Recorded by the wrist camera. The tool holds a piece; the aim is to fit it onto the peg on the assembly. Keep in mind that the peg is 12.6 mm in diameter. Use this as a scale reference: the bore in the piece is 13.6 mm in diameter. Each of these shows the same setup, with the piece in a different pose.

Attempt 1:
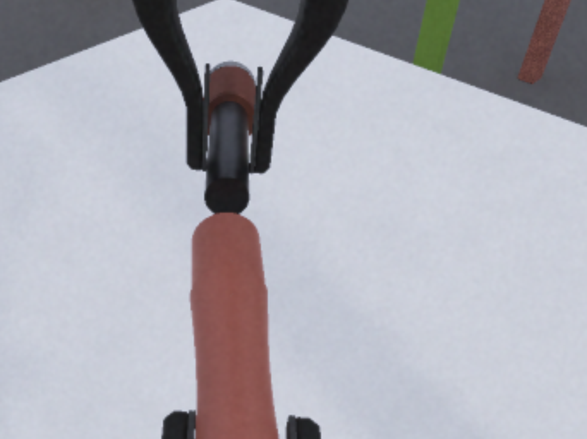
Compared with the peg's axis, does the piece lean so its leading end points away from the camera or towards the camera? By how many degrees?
0°

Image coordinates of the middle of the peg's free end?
(226, 197)

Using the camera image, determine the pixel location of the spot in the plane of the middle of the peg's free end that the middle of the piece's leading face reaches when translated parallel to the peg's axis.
(226, 202)

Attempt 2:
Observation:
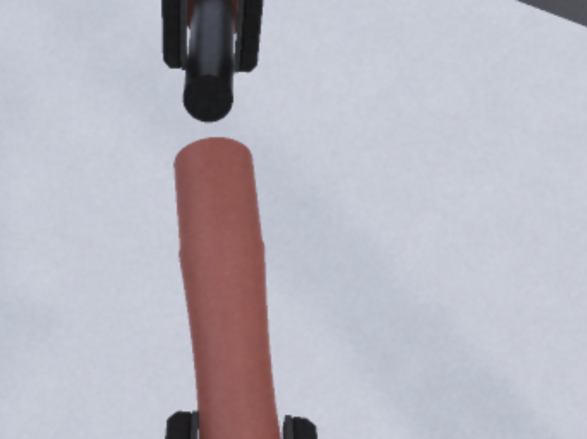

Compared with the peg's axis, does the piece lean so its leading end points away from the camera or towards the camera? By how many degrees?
Towards, 19°

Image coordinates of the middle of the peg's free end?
(208, 99)

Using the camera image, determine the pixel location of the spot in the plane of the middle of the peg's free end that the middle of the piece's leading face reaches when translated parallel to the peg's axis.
(216, 100)

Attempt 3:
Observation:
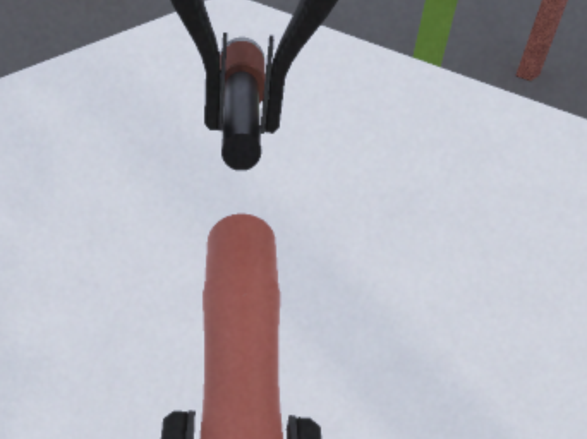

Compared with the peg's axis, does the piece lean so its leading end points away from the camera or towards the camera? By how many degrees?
0°

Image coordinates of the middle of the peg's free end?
(241, 152)

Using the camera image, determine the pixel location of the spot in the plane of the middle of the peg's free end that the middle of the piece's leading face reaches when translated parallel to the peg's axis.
(241, 152)

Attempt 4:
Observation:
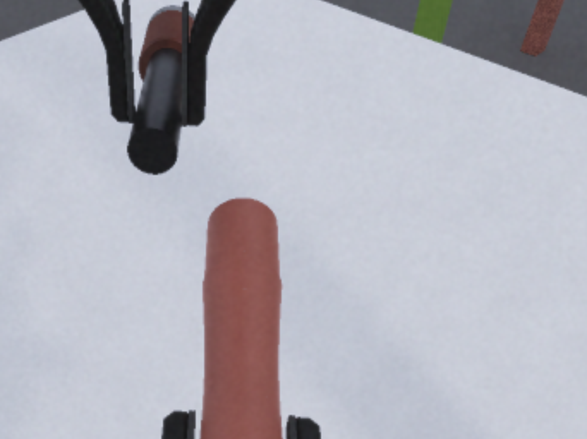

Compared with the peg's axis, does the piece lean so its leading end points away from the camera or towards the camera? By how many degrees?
Towards, 3°

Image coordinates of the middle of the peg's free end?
(152, 151)

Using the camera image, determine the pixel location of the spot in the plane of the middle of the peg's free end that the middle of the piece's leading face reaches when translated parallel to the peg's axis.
(242, 202)

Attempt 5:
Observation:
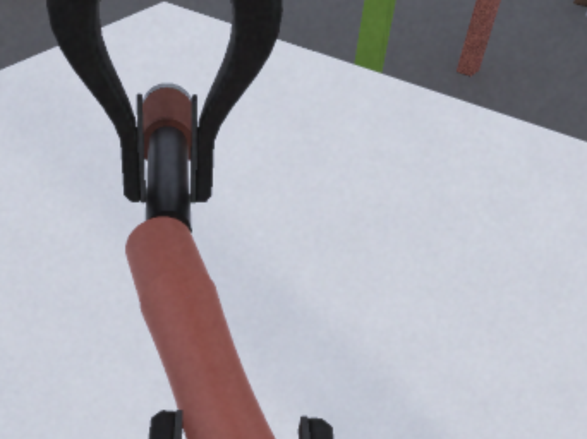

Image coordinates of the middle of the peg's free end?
(168, 231)

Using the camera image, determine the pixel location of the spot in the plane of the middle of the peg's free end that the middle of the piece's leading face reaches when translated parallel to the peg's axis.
(159, 228)

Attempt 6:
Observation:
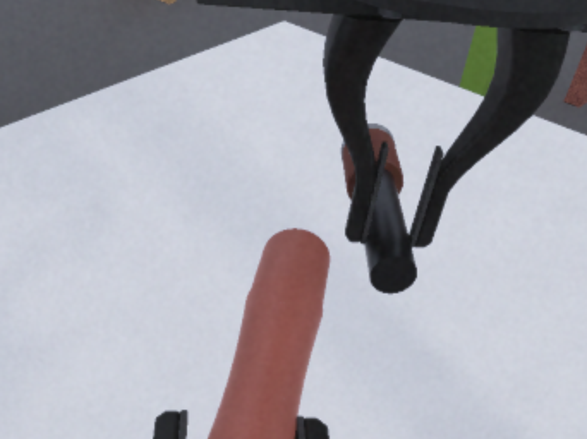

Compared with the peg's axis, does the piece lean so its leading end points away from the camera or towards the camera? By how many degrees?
Away, 5°

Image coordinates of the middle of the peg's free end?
(393, 275)

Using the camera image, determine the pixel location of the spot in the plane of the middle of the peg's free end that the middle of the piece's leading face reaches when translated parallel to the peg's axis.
(296, 248)

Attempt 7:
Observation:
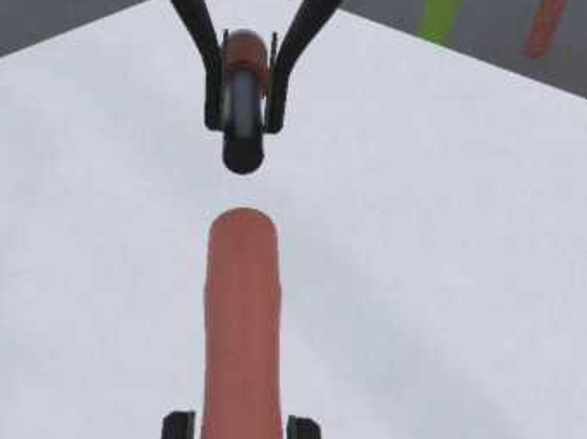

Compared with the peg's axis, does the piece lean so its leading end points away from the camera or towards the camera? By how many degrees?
0°

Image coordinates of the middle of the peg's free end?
(242, 155)

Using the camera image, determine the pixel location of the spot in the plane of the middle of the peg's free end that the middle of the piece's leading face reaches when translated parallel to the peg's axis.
(242, 156)

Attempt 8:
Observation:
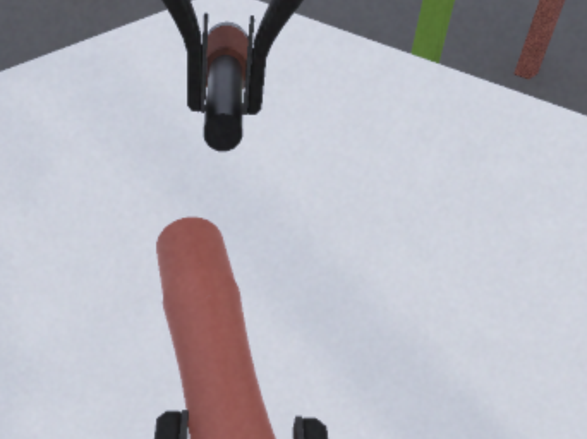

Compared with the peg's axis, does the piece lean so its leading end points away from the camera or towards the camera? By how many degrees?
Away, 2°

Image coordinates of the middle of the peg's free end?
(222, 133)

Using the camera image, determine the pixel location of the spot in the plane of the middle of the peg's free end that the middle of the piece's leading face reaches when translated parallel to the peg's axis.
(199, 145)
